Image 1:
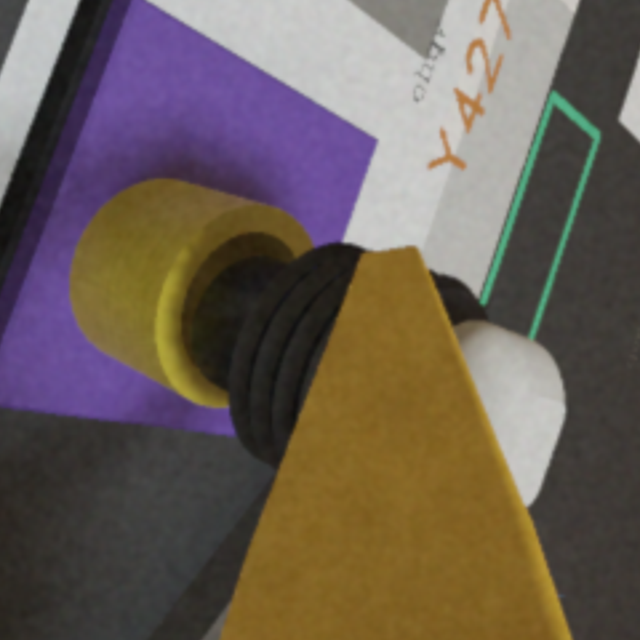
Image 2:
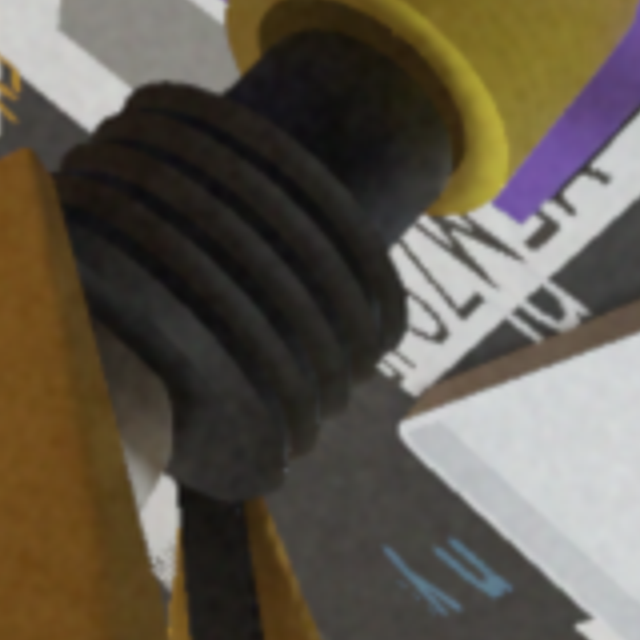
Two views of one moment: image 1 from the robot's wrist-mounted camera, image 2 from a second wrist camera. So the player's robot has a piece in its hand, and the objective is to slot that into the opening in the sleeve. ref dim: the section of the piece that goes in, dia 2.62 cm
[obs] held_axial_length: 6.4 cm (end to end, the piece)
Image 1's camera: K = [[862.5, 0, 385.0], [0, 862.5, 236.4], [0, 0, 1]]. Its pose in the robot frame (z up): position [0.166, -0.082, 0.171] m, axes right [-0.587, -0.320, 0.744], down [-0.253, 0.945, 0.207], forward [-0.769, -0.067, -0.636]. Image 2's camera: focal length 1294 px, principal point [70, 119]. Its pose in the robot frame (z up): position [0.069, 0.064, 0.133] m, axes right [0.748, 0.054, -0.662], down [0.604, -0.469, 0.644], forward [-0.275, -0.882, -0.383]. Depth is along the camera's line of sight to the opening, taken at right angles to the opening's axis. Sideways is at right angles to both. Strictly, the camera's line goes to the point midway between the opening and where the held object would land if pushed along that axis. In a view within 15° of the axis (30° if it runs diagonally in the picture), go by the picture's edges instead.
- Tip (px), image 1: [244, 320]
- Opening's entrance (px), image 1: [245, 307]
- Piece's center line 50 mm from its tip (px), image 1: [456, 417]
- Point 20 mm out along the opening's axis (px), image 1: [317, 336]
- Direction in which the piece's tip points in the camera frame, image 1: [-0.75, -0.24, 0.62]
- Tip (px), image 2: [360, 113]
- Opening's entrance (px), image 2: [356, 93]
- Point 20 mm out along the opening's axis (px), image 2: [257, 203]
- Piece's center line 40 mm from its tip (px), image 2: [139, 344]
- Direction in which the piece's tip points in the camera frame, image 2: [0.68, -0.62, 0.40]
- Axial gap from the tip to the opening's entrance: 3.3 mm
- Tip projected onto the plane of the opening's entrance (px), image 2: [376, 95]
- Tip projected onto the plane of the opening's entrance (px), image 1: [233, 315]
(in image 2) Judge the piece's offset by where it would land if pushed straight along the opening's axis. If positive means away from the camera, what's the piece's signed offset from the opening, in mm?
-2.5 mm
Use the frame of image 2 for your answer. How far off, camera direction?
2.5 mm too close to the camera.
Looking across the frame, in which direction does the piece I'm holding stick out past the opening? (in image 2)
To the right.
